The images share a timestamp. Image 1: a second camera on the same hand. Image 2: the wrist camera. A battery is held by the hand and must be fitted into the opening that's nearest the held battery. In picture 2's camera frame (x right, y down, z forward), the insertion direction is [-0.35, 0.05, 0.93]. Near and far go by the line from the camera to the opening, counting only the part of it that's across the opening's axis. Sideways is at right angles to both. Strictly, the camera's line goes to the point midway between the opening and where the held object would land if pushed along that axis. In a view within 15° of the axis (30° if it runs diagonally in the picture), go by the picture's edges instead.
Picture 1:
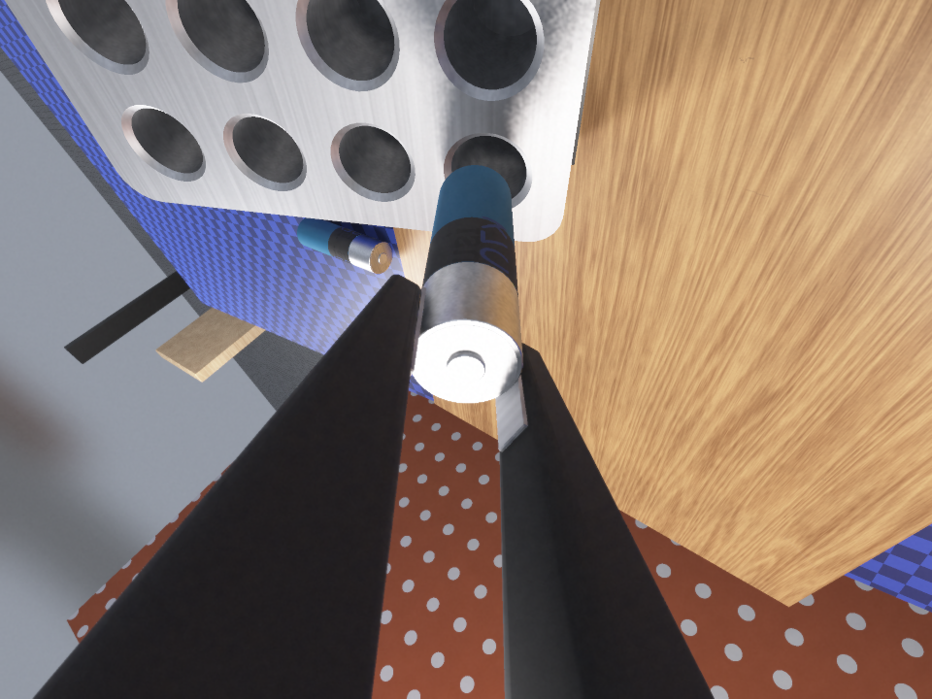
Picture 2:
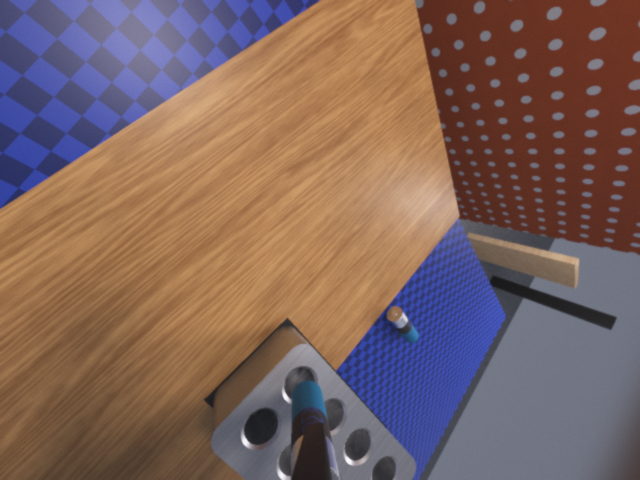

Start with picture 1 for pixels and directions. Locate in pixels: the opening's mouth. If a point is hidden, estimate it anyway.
(487, 175)

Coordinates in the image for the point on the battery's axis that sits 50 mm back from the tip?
(469, 301)

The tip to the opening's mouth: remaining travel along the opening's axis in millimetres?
13 mm

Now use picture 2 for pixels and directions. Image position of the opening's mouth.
(300, 385)

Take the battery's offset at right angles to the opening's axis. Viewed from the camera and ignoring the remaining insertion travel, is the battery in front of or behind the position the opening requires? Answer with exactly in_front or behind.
behind

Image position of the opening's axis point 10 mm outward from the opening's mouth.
(304, 392)

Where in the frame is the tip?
(307, 395)

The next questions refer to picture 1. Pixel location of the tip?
(475, 200)

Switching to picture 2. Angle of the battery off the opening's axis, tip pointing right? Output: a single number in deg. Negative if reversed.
13

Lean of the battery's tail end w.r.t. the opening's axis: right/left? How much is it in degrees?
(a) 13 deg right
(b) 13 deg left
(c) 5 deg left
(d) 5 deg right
b

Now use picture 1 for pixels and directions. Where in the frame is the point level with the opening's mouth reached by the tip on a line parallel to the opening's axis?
(482, 174)

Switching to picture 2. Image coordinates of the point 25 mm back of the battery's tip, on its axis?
(309, 419)

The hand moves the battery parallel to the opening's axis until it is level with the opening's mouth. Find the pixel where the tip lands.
(301, 386)

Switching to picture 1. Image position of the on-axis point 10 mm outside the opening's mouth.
(481, 195)

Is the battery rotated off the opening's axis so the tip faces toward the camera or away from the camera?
away
